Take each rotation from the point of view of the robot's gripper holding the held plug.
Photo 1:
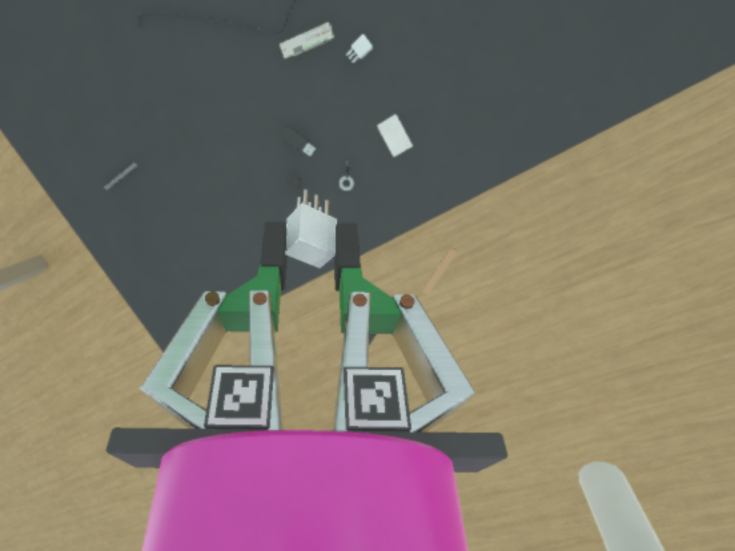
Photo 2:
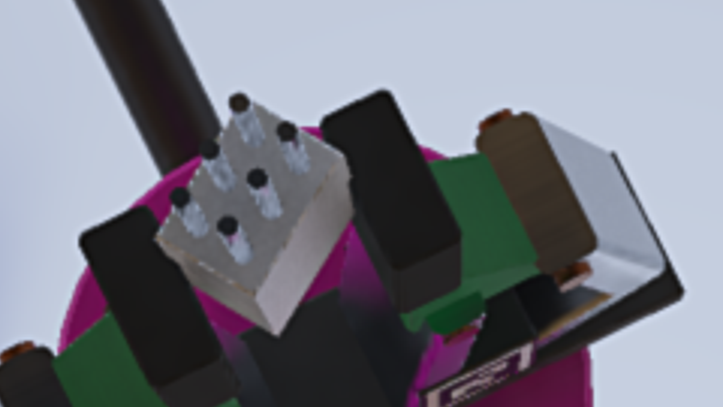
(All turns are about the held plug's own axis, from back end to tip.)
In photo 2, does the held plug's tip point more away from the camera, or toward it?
toward
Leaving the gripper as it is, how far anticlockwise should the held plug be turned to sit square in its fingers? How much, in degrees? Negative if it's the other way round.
31.9
